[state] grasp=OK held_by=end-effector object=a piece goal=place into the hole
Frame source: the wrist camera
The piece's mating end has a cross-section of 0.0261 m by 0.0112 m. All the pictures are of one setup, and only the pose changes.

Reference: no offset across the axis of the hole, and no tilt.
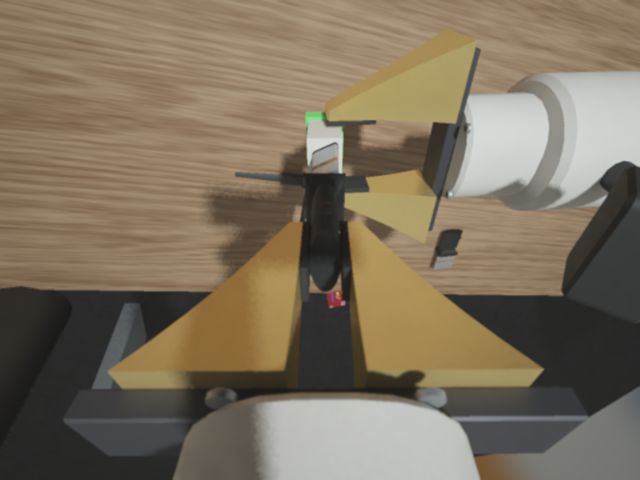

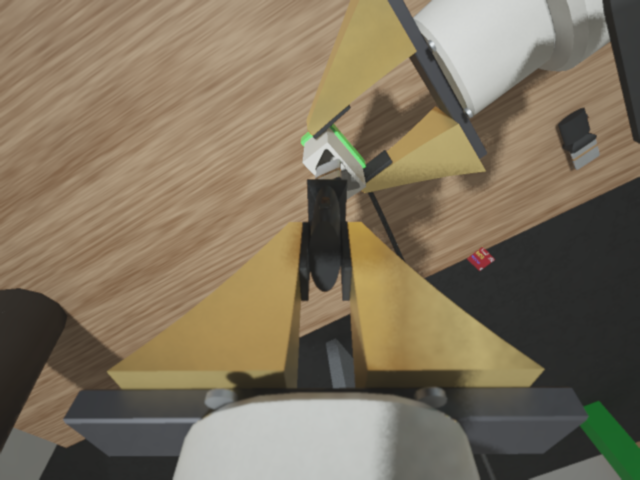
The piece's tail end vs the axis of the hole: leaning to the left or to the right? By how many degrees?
1° left
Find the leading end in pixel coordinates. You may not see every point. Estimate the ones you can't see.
[328, 184]
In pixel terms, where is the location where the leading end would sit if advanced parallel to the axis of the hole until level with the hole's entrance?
[328, 177]

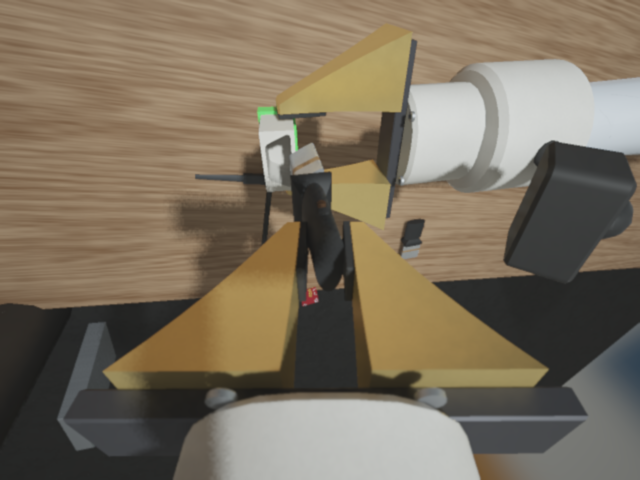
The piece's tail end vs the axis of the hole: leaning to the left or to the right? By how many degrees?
5° right
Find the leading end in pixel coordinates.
[302, 170]
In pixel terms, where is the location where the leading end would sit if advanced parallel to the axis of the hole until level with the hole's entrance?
[301, 163]
